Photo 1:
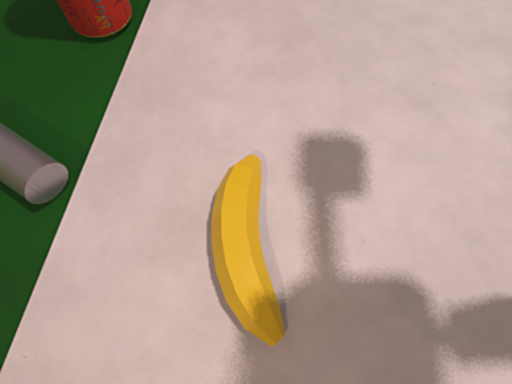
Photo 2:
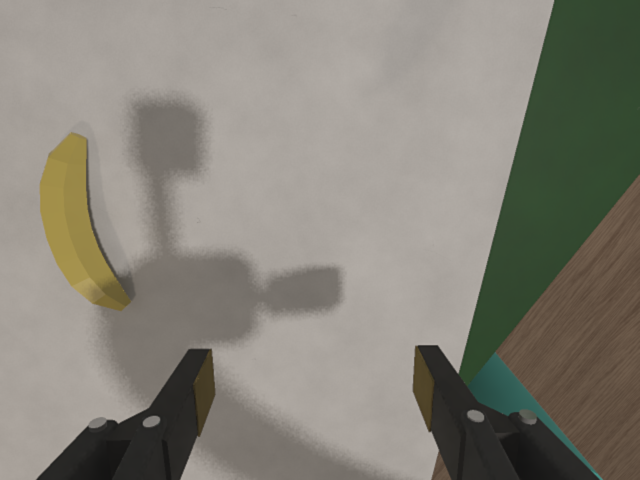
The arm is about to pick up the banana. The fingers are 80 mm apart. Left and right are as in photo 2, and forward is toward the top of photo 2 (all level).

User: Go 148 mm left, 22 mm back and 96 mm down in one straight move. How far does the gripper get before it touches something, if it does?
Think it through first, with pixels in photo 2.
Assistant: Path of the gripper's tip: (314, 370) to (81, 319)
Height above the table: 132 mm to 36 mm
Nothing is in the way.
Answer: All the way
